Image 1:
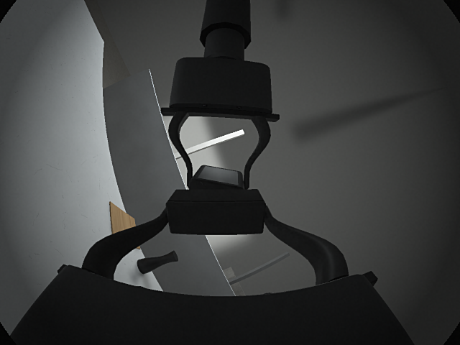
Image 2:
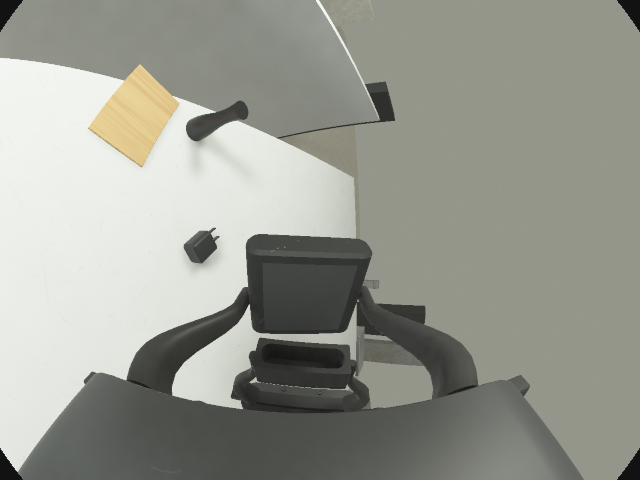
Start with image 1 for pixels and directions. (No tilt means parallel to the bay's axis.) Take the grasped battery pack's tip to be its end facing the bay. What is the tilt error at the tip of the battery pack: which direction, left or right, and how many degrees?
Left, 4°
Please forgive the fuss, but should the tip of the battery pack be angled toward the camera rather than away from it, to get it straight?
Yes
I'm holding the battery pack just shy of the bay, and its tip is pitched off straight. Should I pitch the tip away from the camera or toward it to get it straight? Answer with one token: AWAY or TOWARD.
TOWARD
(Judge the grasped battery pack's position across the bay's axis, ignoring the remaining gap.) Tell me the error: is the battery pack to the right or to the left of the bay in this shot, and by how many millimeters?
To the left, 1.5 millimeters
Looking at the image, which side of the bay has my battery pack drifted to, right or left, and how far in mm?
Left, 1.5 mm
